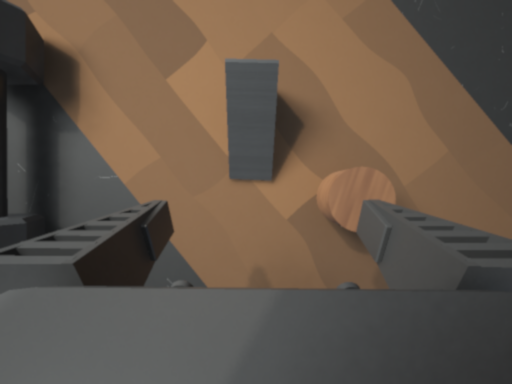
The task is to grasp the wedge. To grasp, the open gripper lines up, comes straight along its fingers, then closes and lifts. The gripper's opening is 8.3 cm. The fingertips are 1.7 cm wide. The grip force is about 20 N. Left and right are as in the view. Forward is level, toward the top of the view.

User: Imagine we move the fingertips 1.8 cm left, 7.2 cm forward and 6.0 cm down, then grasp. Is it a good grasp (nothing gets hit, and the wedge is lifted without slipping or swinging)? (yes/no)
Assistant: yes

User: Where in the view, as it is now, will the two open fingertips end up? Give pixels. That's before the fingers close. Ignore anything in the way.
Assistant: (181, 106) and (297, 104)
